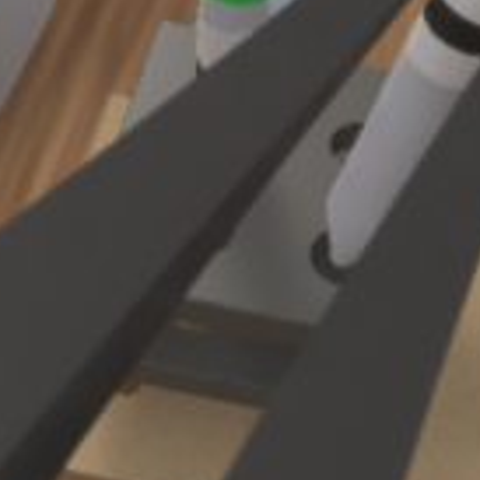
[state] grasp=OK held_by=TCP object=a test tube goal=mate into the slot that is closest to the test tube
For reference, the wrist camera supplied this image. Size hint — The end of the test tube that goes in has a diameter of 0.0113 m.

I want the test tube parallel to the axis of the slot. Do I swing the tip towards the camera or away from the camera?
away
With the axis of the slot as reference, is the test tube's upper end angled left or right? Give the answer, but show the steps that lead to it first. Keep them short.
Tip at [340, 260]
30 mm back along its center line: [411, 121]
If it were straight, that would be at [358, 124]
The difference has a component of 53.3 px right
At about 7.21 px/mm, that's 53.3 / 7.21 = 7.4 mm
Its upper end leans asin(7.4 / 30) = 14° that way, so its tip points left
Answer: right
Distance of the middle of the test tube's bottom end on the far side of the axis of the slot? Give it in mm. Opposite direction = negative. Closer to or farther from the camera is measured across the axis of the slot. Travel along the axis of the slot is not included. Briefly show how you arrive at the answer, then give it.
Tip at [340, 260], slot at [346, 257]
Gap along the axis ≈ 8.6 mm
Pushed straight in, it lands at [336, 294]
Its miss has a component of 37.8 px towards the camera
Scale that way ≈ 4.94 px/mm
Offset = 37.8 / 4.94 = 7.7 mm
Answer: -7.7
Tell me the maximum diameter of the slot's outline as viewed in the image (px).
75
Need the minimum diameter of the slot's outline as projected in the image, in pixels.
58
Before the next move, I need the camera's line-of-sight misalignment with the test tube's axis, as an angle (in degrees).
47
